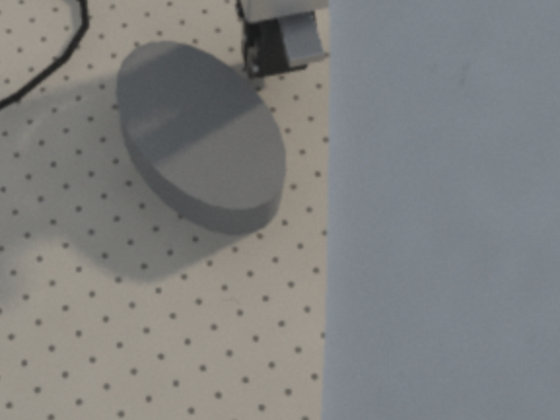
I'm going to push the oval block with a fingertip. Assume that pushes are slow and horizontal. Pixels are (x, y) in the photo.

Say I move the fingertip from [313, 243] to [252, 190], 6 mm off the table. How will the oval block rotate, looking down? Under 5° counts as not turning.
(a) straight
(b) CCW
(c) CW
a
